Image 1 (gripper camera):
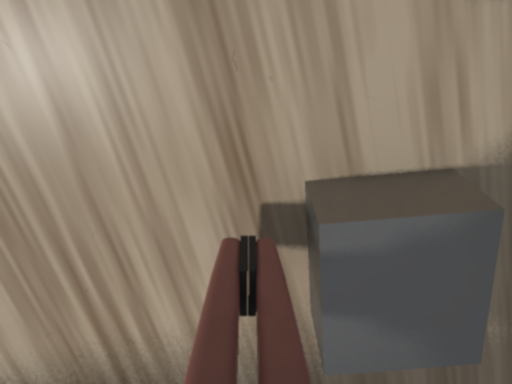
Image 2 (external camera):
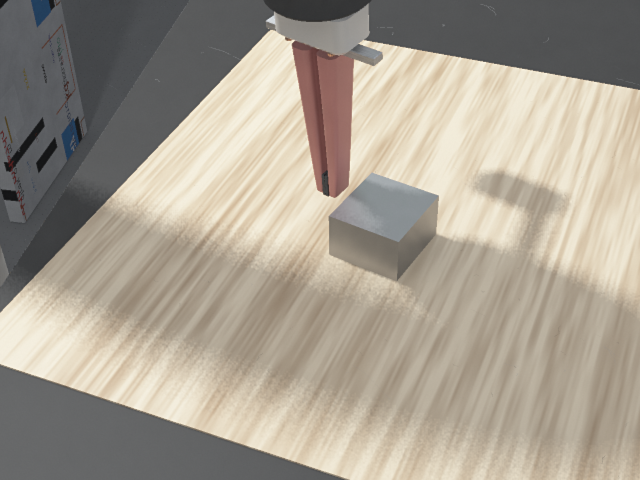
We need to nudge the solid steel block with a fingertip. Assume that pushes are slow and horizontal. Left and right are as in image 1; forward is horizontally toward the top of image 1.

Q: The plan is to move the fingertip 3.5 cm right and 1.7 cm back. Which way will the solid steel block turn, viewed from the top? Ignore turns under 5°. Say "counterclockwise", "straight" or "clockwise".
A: counterclockwise
